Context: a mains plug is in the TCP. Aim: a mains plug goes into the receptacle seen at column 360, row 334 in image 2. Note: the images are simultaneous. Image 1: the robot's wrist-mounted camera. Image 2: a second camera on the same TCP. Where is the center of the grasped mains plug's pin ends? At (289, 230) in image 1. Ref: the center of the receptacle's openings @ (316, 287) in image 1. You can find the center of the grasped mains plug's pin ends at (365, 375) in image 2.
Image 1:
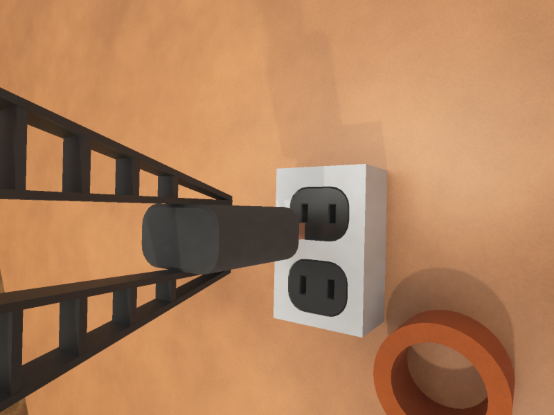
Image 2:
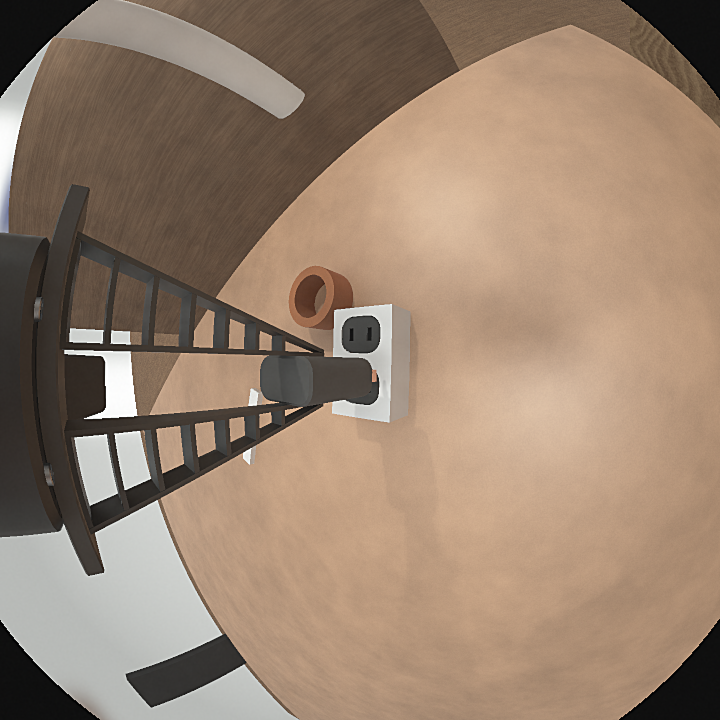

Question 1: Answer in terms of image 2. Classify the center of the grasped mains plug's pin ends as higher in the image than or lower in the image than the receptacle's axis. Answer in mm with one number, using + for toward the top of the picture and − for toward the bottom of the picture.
-22.7
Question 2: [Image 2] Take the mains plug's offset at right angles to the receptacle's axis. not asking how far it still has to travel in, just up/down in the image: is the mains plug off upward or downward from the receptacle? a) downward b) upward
a
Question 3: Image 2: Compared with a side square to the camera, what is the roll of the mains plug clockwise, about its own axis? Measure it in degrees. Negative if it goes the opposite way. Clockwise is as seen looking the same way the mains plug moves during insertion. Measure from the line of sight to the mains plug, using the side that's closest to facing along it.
+6
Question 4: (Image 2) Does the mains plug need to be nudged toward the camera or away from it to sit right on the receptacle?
Away from it
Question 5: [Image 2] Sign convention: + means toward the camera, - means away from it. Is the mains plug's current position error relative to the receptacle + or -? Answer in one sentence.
The error is +.
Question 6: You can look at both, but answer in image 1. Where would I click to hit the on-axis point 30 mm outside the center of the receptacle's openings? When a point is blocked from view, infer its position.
(274, 301)
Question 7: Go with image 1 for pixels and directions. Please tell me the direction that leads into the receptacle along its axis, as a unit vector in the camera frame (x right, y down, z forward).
[0.56, 0.01, 0.83]
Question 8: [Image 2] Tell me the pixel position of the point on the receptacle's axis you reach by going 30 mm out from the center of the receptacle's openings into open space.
(326, 329)
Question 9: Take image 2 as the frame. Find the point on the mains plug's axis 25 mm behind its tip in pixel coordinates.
(337, 376)
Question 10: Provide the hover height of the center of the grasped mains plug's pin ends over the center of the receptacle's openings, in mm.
6.9
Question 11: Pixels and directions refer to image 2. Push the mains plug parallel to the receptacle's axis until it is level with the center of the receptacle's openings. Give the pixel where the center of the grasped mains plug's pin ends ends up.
(372, 374)
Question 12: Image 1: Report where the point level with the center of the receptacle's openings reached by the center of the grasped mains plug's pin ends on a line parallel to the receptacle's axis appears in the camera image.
(298, 229)
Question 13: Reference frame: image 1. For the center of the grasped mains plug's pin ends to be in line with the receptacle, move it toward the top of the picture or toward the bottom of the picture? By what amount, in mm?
24.5 mm down
